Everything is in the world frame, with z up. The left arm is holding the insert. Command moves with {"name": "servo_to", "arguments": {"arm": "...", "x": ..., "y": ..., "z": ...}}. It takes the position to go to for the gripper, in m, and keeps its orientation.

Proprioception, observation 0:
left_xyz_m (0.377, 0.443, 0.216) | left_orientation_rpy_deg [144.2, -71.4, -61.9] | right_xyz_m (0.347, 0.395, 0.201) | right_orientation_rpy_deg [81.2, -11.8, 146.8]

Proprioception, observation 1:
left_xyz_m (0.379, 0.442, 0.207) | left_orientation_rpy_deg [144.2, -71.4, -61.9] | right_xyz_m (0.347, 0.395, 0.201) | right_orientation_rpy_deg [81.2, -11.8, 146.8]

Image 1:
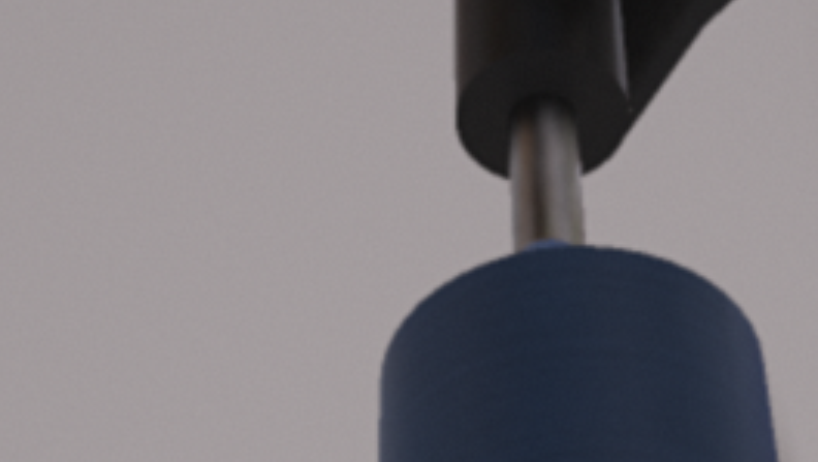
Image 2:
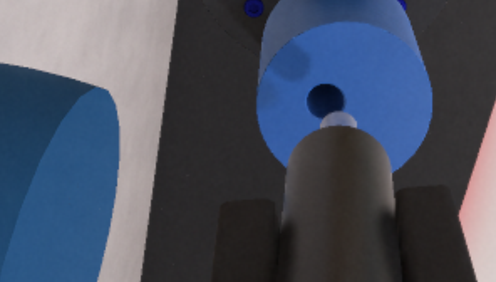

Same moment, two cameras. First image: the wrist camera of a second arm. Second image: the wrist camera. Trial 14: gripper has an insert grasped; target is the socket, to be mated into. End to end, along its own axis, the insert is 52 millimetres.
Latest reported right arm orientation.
[81.2, -11.8, 146.8]

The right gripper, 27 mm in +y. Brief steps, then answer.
Now at (0.347, 0.395, 0.201)
Move by (0.000, 0.027, 0.000)
x: 0.347 + 0.000 = 0.347
y: 0.395 + 0.027 = 0.422
z: 0.201 + 0.000 = 0.201
Final answer: {"name": "servo_to", "arguments": {"arm": "right", "x": 0.347, "y": 0.422, "z": 0.201}}

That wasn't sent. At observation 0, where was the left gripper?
(0.377, 0.443, 0.216)
